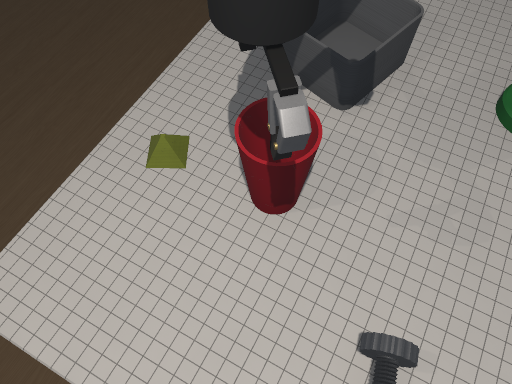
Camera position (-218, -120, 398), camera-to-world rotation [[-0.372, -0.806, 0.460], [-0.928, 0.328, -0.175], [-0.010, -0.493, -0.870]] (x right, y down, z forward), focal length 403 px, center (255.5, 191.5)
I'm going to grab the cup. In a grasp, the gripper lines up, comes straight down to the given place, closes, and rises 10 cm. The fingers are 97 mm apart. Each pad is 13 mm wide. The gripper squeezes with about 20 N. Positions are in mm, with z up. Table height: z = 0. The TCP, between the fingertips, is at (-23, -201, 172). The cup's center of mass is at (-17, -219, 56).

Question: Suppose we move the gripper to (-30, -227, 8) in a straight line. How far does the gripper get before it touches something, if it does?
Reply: About 58 mm
